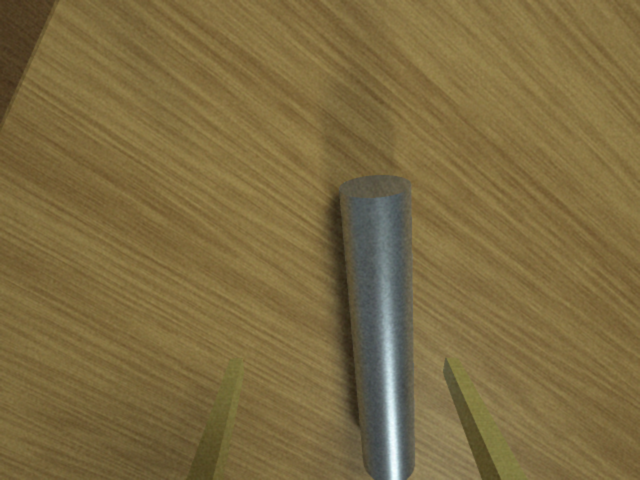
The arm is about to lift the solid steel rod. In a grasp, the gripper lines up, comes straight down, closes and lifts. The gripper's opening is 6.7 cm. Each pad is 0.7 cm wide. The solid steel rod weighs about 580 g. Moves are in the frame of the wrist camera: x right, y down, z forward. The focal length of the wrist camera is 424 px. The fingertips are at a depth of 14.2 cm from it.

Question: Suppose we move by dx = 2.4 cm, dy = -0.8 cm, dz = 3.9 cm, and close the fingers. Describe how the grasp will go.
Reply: It's held firmly, and lifts cleanly.

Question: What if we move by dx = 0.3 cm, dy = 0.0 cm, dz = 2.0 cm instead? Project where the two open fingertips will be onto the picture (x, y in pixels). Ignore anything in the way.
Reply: (259, 349) and (435, 348)

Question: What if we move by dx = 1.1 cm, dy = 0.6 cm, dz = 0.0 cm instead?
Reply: (276, 382) and (476, 381)

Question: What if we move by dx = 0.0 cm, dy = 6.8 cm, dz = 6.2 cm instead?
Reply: (265, 469) and (405, 468)
